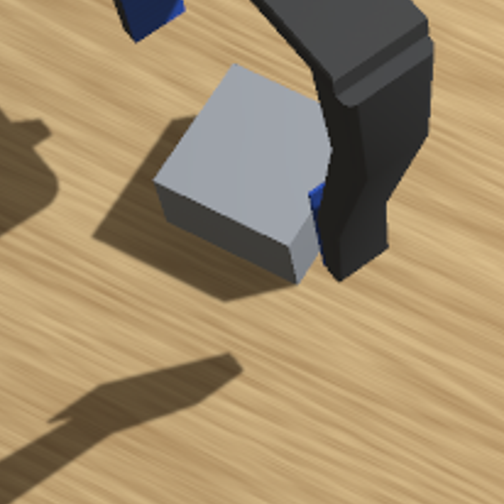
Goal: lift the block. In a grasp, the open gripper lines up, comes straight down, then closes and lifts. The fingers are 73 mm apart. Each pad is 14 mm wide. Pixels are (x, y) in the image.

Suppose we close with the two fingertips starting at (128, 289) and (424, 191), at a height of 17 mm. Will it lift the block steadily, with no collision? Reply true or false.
false
